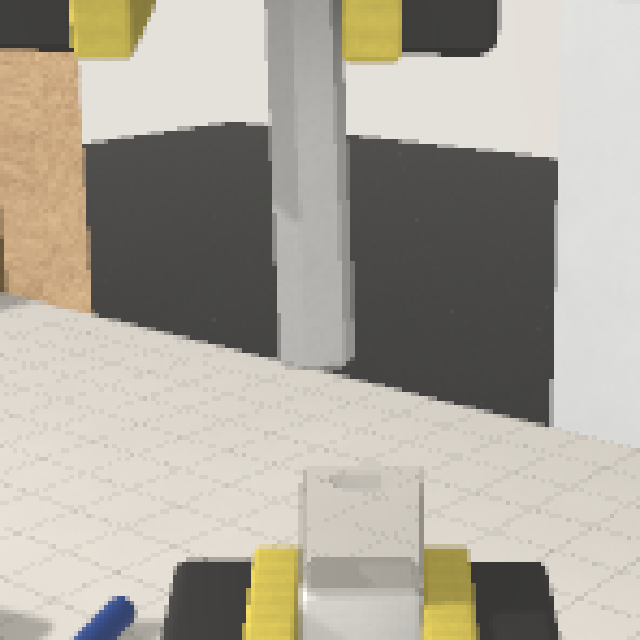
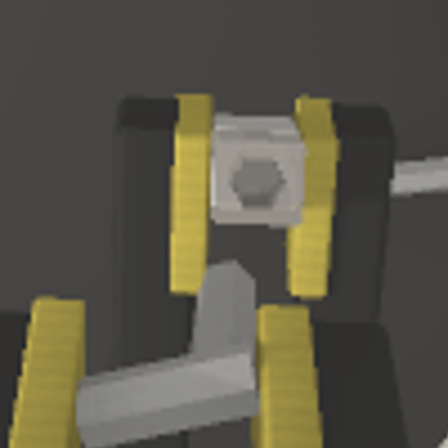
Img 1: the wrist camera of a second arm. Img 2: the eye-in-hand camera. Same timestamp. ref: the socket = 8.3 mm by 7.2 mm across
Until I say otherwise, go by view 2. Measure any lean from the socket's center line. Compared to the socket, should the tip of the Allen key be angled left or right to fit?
Left.
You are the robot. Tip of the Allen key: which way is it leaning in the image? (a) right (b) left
a
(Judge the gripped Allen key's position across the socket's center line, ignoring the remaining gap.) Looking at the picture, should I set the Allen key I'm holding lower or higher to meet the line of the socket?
higher
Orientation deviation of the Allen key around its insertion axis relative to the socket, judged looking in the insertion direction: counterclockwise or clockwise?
counterclockwise
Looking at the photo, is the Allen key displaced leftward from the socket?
Yes
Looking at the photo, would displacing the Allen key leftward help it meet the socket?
No
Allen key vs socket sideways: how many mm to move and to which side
4.9 mm, right
